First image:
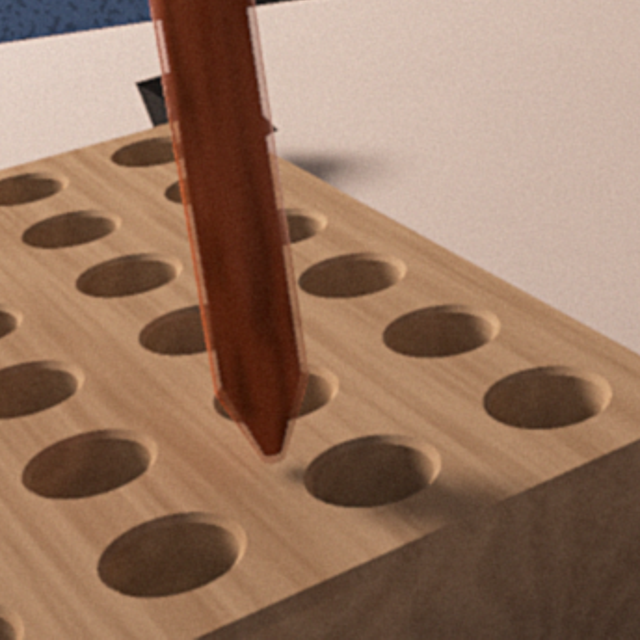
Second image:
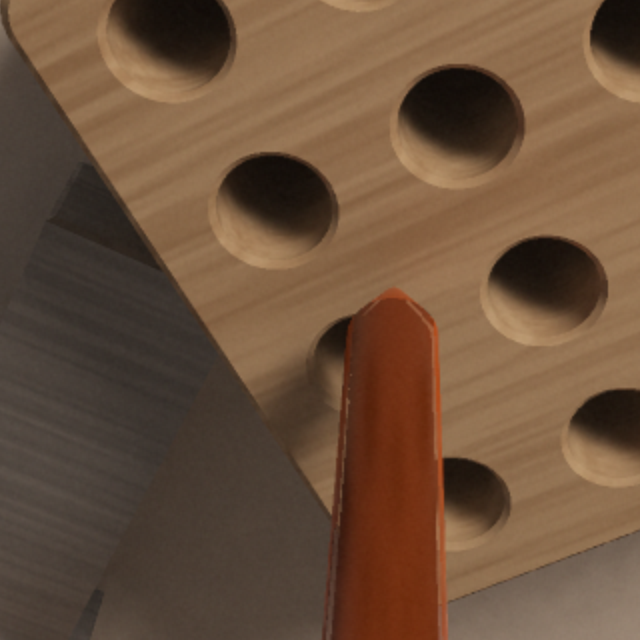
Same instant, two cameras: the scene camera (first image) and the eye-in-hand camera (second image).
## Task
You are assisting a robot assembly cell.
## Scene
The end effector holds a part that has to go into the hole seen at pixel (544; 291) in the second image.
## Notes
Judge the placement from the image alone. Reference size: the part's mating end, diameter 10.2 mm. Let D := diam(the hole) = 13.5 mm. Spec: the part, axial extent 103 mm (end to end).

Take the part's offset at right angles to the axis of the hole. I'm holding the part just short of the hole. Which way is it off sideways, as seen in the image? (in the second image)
Left.
